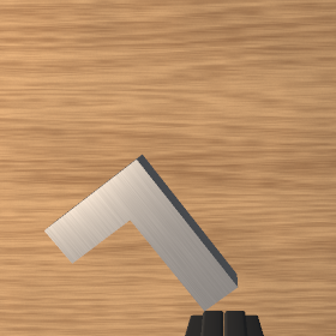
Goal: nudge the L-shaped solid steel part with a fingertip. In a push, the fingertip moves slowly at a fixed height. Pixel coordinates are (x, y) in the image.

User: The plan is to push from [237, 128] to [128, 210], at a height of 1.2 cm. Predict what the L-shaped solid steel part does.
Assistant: It slides, and turns counterclockwise by about 35° (seen from above).
